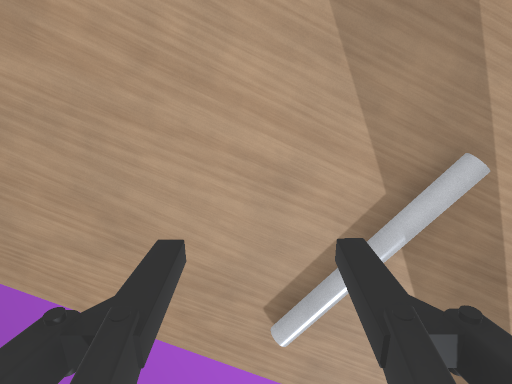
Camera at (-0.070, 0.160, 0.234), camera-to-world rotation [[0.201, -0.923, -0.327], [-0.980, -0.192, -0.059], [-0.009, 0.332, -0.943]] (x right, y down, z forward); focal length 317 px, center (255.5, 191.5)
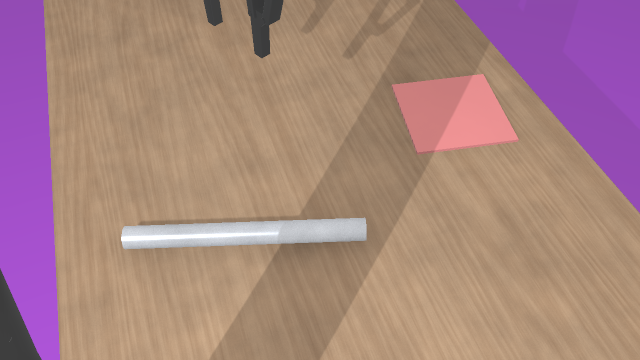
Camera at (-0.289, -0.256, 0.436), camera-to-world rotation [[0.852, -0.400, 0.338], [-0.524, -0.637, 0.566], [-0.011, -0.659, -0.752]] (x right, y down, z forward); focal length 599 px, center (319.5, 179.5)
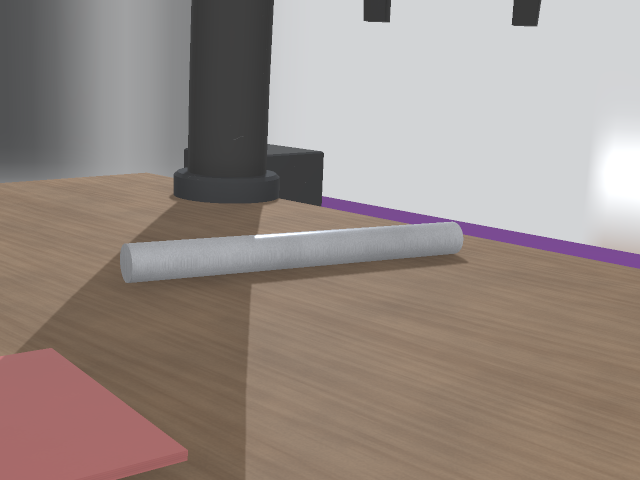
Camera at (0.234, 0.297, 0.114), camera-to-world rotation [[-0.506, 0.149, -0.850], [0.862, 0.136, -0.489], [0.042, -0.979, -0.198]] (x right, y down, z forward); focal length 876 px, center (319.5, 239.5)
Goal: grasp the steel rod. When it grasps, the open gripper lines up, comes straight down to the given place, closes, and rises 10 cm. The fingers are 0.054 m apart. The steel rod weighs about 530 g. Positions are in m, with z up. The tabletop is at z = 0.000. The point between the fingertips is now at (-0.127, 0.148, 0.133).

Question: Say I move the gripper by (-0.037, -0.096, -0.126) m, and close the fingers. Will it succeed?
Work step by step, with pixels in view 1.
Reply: Open fingertips: (335, 233) and (403, 232)
Their height above the table: 0.008 m
Way in: a finger hits the steel rod at (412, 234).
Answer: No
